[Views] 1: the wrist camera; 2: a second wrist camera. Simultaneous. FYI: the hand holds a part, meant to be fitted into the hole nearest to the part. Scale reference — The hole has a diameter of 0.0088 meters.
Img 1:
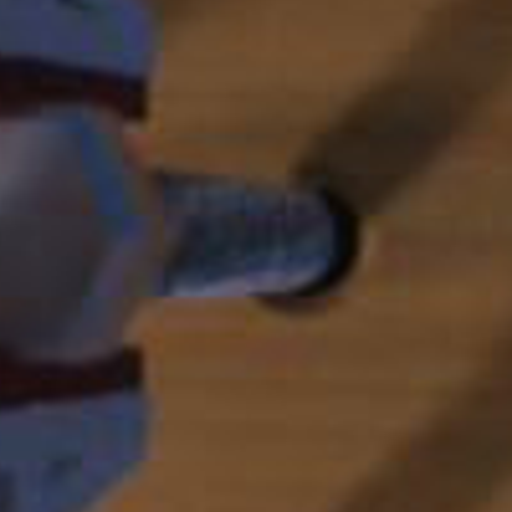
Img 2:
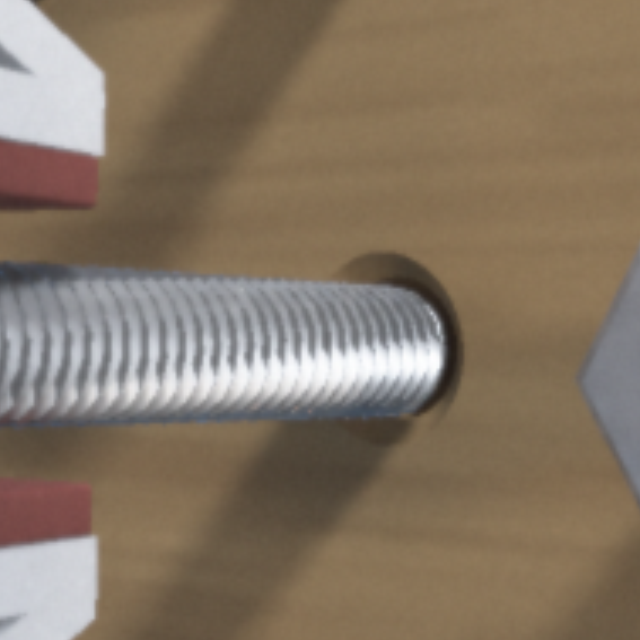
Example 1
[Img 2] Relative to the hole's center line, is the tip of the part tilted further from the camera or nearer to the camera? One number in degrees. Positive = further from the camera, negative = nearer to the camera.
4
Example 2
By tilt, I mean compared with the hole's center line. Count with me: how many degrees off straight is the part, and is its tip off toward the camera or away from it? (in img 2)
4 degrees, away from the camera.
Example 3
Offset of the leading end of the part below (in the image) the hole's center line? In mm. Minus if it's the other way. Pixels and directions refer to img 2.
0
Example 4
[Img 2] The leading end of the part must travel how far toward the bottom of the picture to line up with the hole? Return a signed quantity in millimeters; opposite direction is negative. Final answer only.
0
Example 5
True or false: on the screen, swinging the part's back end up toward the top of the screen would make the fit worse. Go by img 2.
True
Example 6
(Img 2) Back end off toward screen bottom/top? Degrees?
Toward screen top, 4°
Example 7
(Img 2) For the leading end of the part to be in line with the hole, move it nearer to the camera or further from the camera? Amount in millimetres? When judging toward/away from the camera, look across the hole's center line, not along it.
Further, 1 mm
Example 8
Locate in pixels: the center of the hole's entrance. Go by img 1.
[302, 238]
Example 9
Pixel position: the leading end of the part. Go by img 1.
[286, 237]
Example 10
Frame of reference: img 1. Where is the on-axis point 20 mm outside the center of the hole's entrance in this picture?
[231, 215]
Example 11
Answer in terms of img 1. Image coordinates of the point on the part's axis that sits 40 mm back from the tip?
[59, 233]
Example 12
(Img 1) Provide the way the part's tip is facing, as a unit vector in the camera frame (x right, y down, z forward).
[0.35, -0.01, 0.94]
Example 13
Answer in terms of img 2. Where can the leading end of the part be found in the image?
[392, 351]
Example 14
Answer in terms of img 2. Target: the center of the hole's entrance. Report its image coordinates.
[383, 349]
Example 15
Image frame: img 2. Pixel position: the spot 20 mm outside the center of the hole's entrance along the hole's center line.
[153, 372]
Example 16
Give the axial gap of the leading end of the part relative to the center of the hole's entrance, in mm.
0 mm
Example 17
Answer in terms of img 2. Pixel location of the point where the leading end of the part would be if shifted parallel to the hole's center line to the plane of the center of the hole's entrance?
[397, 350]
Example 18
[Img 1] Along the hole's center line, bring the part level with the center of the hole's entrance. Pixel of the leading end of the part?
[288, 237]
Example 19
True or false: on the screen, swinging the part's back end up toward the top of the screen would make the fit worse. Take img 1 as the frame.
False
